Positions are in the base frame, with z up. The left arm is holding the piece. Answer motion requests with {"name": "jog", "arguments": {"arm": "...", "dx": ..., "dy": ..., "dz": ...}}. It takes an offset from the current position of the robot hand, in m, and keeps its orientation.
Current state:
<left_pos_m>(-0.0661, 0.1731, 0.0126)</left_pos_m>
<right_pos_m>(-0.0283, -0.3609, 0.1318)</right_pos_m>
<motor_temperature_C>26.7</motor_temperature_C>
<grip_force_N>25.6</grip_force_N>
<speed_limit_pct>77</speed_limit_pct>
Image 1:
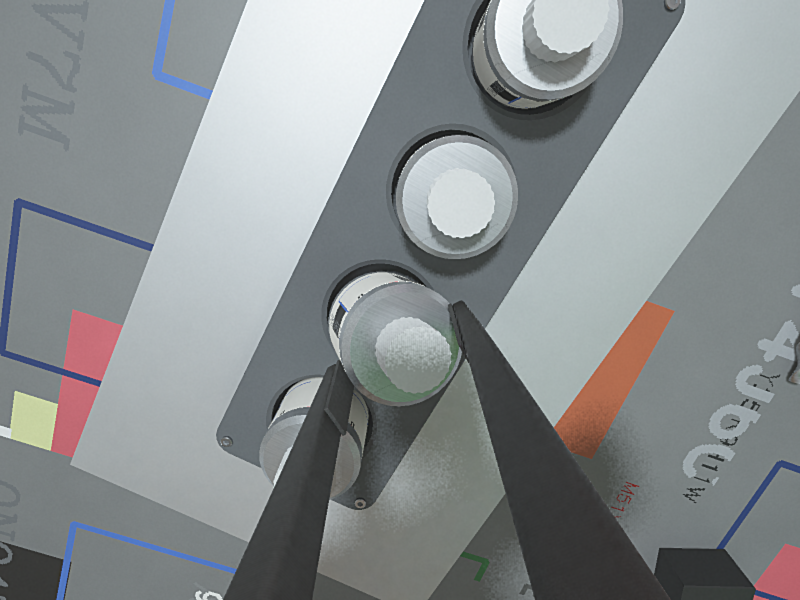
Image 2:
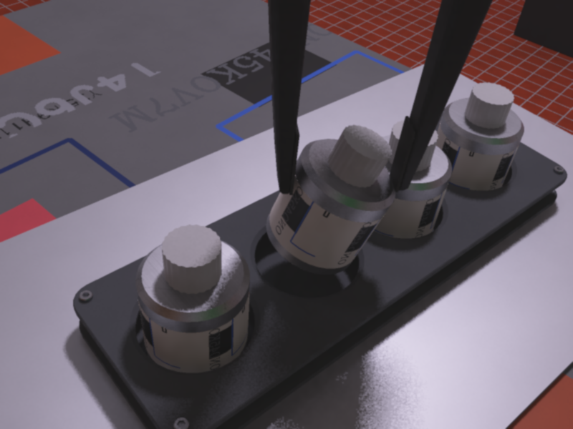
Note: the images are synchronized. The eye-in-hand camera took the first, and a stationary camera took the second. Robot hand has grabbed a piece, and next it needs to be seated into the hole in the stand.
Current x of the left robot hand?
-0.0661 m
